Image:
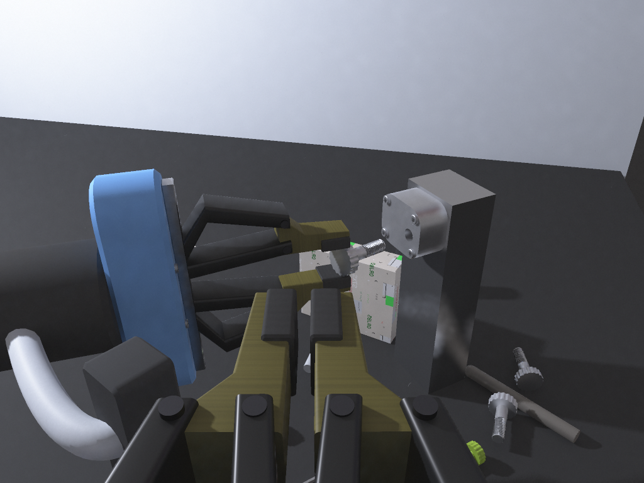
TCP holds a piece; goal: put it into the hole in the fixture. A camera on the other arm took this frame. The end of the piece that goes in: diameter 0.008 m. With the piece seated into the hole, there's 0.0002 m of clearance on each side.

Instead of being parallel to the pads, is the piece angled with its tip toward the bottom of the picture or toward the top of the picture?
down
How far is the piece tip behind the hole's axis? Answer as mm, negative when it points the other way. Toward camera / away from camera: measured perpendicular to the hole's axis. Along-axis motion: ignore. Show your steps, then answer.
Tip at [381, 245], hole at [408, 235]
Gap along the axis ≈ 18.4 mm
Pushed straight in, it lands at [406, 238]
Its miss has a component of 3.1 px away from the viewer
Scale that way ≈ 0.86 px/mm
Offset = 3.1 / 0.86 = 3.6 mm
Answer: 3.6
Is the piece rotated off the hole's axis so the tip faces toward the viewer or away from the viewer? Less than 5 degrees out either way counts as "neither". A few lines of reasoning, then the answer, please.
If it were straight, the piece would be seen about 61° from end-on
It's seen about 49° from end-on
Its rear end leans 61 - 49 = 12° toward the viewer, so its tip points away from the viewer
Answer: away
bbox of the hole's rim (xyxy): [404, 228, 412, 241]
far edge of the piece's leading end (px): [377, 246]
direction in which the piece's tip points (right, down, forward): [0.77, -0.26, 0.58]
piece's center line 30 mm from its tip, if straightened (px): [337, 257]
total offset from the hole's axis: 3.8 mm
